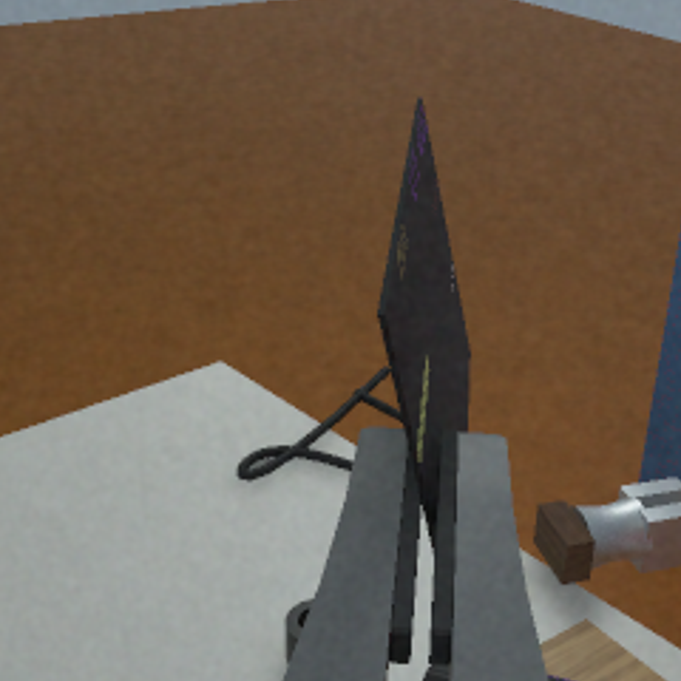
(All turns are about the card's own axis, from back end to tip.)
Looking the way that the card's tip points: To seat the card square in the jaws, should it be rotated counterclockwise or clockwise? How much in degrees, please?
Clockwise, 13°

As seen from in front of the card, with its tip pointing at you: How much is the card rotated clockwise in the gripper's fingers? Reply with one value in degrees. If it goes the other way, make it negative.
13
